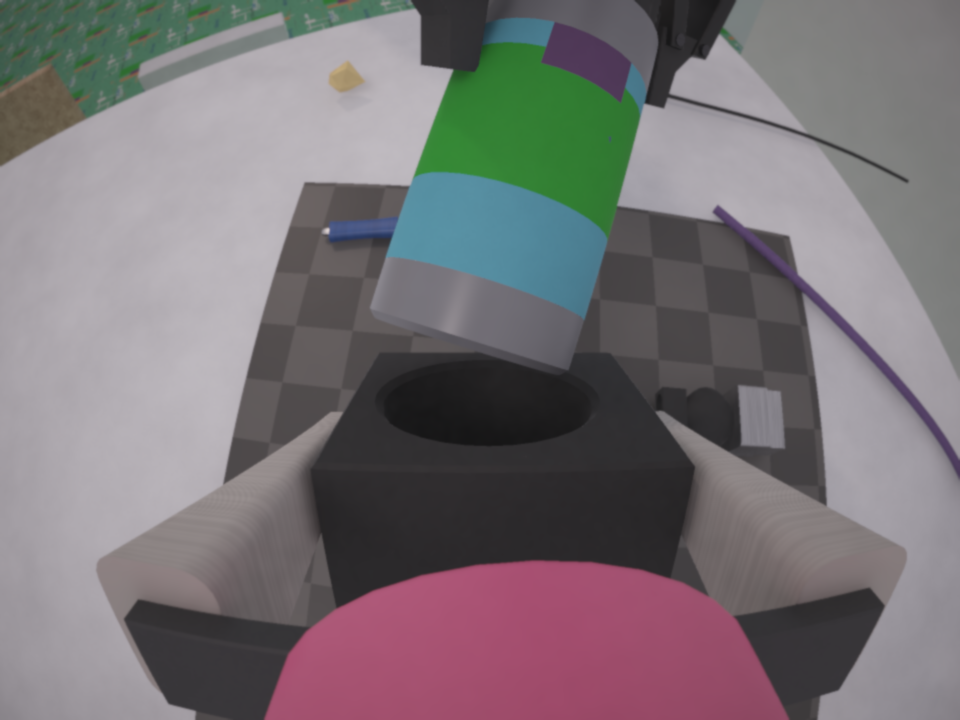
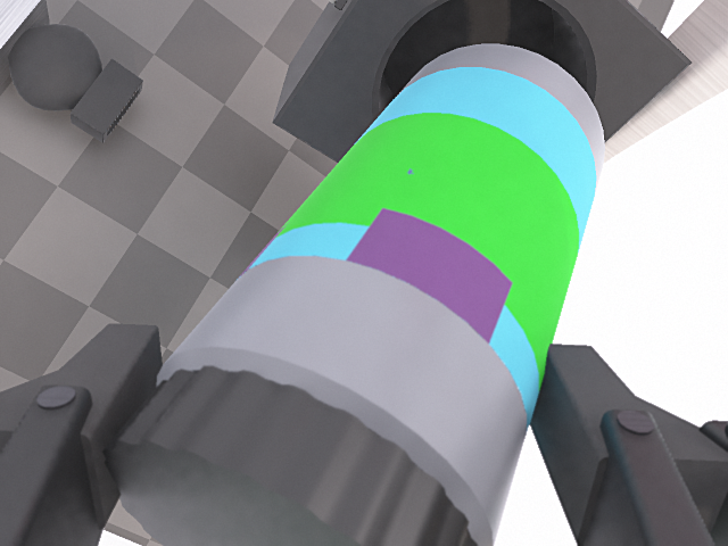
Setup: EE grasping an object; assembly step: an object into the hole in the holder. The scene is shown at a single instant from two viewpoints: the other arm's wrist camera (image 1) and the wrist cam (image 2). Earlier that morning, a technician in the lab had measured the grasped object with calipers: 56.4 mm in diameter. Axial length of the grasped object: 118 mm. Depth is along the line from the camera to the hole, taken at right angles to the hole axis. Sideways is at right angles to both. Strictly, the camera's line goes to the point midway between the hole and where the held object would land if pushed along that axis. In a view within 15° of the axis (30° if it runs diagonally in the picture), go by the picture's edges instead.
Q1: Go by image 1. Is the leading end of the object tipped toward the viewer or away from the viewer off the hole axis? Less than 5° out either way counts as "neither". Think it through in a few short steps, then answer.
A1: If it were straight, the object would be seen about 73° from end-on
It's seen about 89° from end-on
Its back end leans 89 - 73 = 16° away from the viewer, so its leading end points toward the viewer
Answer: Toward
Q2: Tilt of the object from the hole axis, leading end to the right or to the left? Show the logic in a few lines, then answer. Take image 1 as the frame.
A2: Leading end at (467, 346)
50 mm back along its center line: (520, 176)
If it were straight, that would be at (466, 159)
The difference has a component of 55.8 px to the right
At about 3.72 px/mm, that's 55.8 / 3.72 = 15.0 mm
Its back end leans asin(15.0 / 50) = 17° that way, so its leading end points to the left
Answer: Left
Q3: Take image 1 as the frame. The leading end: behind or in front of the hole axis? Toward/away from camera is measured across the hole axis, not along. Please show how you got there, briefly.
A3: Image 1: leading end at (467, 346), hole at (487, 394)
Image 2: leading end at (493, 146), hole at (482, 103)
Let g be the gap along the axis, d the offset away from image 1's camera, and s the offset to the right in image 1
s ≈ -5.6 mm
In image 1 it looks 13.2 mm out along the axis: 0.93 g + 0.37 d + 0.01 s = 13.2
In image 2 it looks -0.3 mm across the axis (right is positive): -0.84 d - 0.54 s = -0.3
Solving: g = 12.7 mm, d = 4.0 mm
Answer: Behind
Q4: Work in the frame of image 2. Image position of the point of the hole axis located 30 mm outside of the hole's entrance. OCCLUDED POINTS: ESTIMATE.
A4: (498, 157)
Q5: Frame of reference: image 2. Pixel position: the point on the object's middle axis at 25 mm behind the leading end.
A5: (466, 196)
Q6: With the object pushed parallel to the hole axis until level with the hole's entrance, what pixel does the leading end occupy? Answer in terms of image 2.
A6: (487, 124)
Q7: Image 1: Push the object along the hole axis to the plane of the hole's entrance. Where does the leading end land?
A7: (467, 389)
